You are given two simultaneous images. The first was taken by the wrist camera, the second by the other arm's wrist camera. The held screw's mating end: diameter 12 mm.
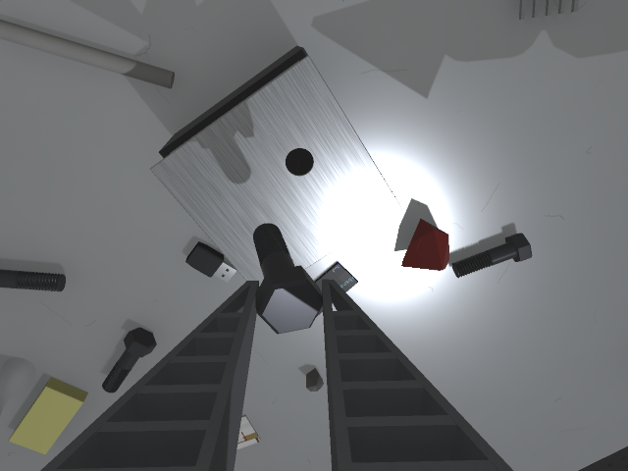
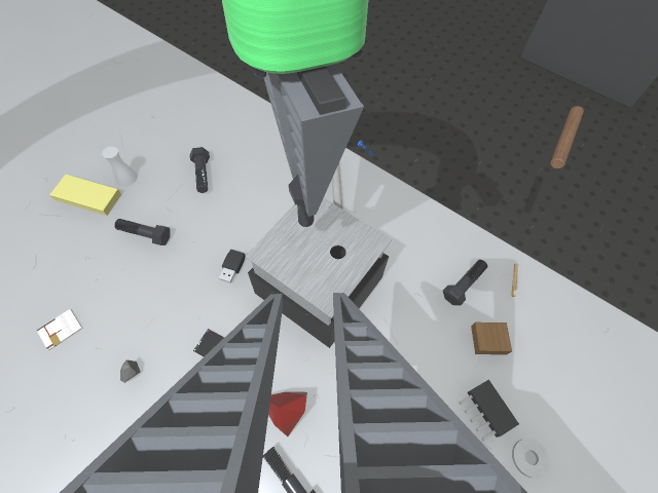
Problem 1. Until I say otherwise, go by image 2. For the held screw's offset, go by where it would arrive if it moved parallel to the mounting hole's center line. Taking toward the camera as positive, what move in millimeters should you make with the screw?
7.8 mm
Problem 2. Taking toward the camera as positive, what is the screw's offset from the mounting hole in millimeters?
-7.8 mm
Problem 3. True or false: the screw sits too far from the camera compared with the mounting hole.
True
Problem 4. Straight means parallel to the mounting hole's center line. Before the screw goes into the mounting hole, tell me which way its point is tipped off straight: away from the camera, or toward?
Away
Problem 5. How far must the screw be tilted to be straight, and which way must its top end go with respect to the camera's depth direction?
8 degrees, top end away from the camera
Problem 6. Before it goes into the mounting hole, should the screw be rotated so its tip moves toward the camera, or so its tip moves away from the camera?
It should be rotated so its tip moves toward the camera.
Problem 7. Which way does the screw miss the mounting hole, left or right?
left
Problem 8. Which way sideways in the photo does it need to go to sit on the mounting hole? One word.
right
